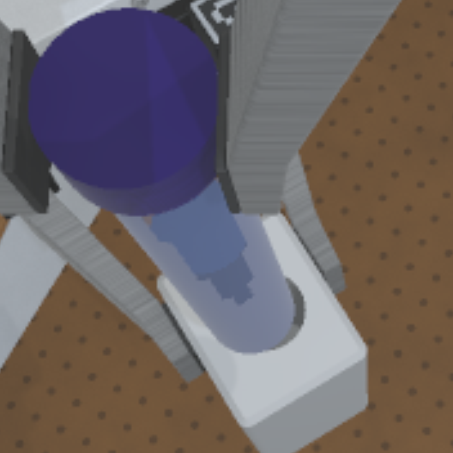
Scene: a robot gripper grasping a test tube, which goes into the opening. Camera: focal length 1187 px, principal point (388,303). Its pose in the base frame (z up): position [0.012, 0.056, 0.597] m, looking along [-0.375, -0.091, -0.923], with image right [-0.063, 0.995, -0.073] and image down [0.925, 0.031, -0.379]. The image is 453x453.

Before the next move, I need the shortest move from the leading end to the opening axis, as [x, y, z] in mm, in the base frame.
[-7.6, -0.4, 1.1]
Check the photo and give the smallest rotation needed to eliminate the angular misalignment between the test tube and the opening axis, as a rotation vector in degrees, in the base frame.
[-1, -2, 0]
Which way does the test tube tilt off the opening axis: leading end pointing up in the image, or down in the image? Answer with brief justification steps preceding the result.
Leading end at (251,311)
50 mm back along its center line: (215,251)
If it were straight, that would be at (223,242)
The difference has a component of 8.9 px down in the image
At about 5.54 px/mm, that's 8.9 / 5.54 = 1.6 mm
Its tail end leans asin(1.6 / 50) = 2° that way, so its leading end points up in the image
Answer: up
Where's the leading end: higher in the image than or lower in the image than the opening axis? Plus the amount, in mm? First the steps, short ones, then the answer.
Leading end at (251,311), opening at (264,310)
Gap along the axis ≈ 30.0 mm
Pushed straight in, it lands at (263,342)
Its miss has a component of 31.3 px down in the image
Scale that way ≈ 4.07 px/mm
Offset = 31.3 / 4.07 = 7.7 mm
Answer: lower, 7.7 mm
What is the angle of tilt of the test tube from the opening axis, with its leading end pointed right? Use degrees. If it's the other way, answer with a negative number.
1
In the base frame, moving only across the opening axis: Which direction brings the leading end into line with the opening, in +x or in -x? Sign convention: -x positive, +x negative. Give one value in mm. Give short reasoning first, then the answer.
Move right ≈ 0.0 mm, along [-0.06, 0.99, -0.09]
Move down in the image ≈ -7.7 mm, along [0.99, 0.05, -0.14]
x: 0.0 × -0.06 + -7.7 × 0.99 = -7.6 mm
Answer: 7.6
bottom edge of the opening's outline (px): (263,351)
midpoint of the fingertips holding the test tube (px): (142,148)
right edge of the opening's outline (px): (305,310)
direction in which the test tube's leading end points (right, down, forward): [0.01, 0.21, 0.98]
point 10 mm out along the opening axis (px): (260,300)
